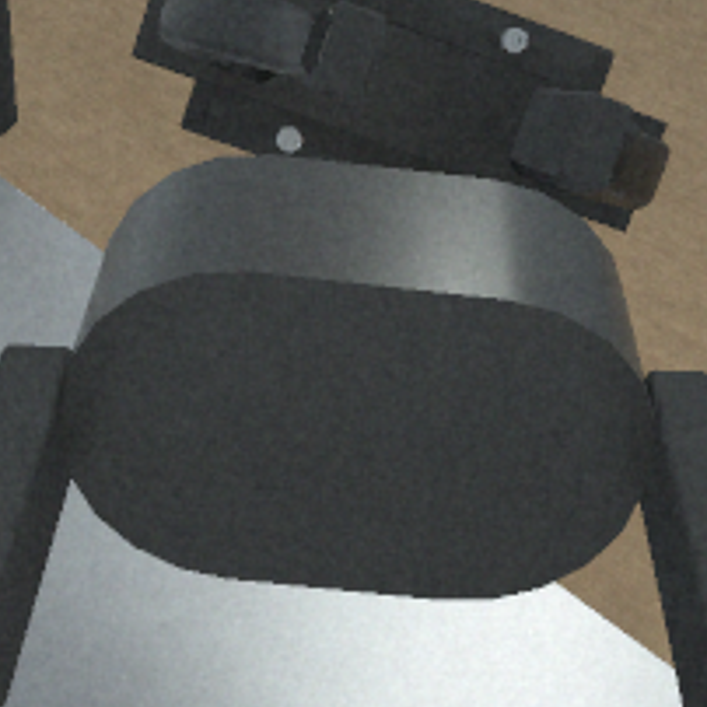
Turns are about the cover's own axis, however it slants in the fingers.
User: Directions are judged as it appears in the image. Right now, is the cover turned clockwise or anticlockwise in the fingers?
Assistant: clockwise
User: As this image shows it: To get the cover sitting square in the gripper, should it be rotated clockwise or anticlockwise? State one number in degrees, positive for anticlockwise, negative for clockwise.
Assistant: 5
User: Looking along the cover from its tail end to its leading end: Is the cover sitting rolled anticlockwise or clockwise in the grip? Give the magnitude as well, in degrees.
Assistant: clockwise, 5°
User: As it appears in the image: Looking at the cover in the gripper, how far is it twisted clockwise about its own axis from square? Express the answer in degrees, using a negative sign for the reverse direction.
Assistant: 5
